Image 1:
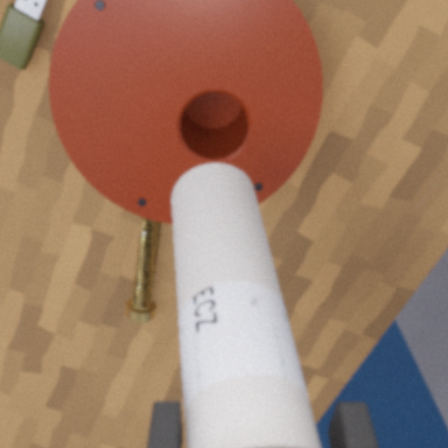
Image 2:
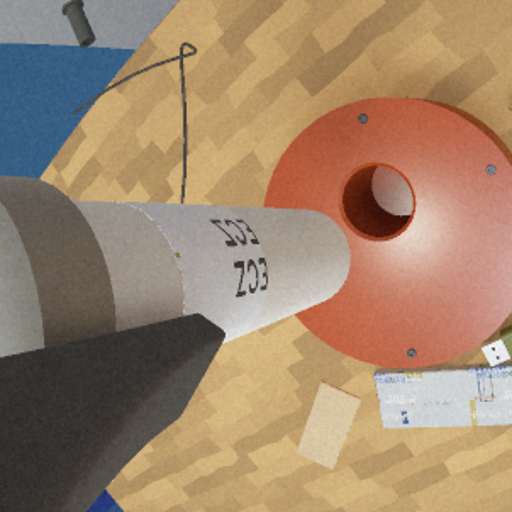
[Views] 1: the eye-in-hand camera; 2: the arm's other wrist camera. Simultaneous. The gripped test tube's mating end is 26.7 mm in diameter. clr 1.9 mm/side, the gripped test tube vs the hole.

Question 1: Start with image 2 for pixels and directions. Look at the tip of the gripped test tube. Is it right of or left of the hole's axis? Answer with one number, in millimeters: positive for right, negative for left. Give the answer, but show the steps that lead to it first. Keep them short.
Tip at [305, 257], hole at [376, 202]
Gap along the axis ≈ 78.7 mm
Pushed straight in, it lands at [377, 206]
Its miss has a component of 1.4 px right
Scale that way ≈ 2.34 px/mm
Offset = 1.4 / 2.34 = 0.6 mm
Answer: 0.6

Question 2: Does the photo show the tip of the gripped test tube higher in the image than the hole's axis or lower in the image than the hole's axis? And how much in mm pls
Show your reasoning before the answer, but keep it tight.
Tip at [305, 257], hole at [376, 202]
Gap along the axis ≈ 78.7 mm
Pushed straight in, it lands at [377, 206]
Its miss has a component of 4.5 px down in the image
Scale that way ≈ 2.38 px/mm
Offset = 4.5 / 2.38 = 1.9 mm
Answer: Lower, 1.9 mm

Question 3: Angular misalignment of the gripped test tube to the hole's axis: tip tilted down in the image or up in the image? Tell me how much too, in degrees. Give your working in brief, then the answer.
Tip at [305, 257]
50 mm back along its center line: [214, 273]
If it were straight, that would be at [213, 322]
The difference has a component of 47.6 px up in the image
At about 4.7 px/mm, that's 47.6 / 4.7 = 10.1 mm
Its back end leans asin(10.1 / 50) = 12° that way, so its tip points down in the image
Answer: Down, 12°

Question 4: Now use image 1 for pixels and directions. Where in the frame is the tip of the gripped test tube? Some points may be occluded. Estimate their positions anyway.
[212, 197]

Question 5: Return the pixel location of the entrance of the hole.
[214, 127]

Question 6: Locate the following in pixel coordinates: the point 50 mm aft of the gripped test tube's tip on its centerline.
[230, 309]

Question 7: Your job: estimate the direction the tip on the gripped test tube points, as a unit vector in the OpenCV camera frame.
[-0.06, -0.65, 0.75]

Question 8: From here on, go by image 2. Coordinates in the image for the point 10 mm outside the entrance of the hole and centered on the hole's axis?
[369, 206]

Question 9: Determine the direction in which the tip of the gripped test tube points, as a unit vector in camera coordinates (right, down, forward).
[0.33, -0.04, 0.94]

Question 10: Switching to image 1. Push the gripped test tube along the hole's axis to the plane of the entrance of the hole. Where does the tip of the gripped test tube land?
[211, 124]
